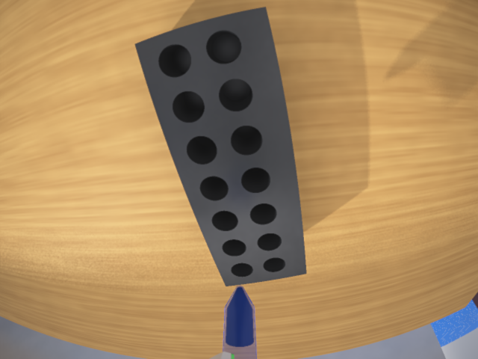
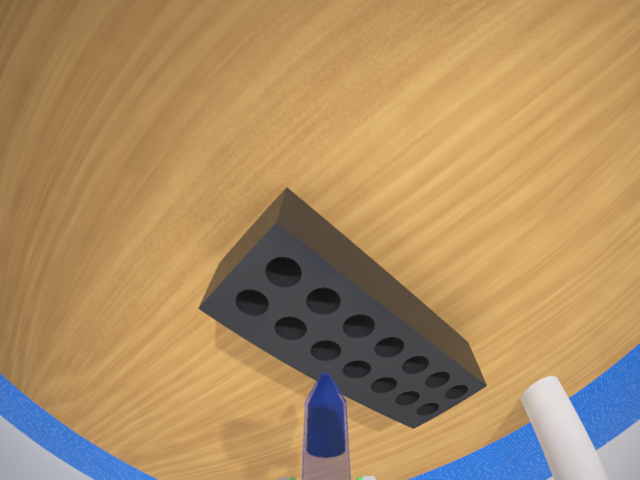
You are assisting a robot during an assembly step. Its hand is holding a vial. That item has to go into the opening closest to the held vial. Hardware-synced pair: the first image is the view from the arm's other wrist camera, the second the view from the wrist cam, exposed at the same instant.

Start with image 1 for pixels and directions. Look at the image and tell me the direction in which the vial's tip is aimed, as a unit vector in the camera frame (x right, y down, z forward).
[0.00, -0.48, 0.88]
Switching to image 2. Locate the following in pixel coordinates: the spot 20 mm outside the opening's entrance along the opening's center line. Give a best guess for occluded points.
x=323, y=333
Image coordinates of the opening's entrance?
x=323, y=301
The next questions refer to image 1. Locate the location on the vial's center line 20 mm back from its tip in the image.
x=239, y=321
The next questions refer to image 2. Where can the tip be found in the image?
x=325, y=375
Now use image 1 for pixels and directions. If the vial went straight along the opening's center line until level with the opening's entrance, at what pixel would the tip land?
x=240, y=240
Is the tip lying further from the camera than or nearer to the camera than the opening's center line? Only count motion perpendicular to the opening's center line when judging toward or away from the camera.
Nearer
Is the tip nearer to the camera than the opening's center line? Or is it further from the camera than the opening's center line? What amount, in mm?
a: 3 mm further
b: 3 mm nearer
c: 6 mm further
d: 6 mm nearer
d
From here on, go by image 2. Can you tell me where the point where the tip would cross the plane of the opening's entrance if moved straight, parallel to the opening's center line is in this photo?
x=324, y=314
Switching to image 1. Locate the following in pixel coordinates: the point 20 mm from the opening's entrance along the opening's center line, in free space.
x=233, y=272
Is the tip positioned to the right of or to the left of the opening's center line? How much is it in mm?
Right, 3 mm
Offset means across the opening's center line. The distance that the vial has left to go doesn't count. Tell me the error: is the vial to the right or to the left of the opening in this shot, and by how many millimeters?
To the right, 3 millimeters
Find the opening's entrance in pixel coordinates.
x=234, y=248
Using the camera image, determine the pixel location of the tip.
x=239, y=287
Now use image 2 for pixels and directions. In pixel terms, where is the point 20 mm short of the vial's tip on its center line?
x=325, y=421
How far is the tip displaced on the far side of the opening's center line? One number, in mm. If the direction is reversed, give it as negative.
7
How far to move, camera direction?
7 mm toward the camera.
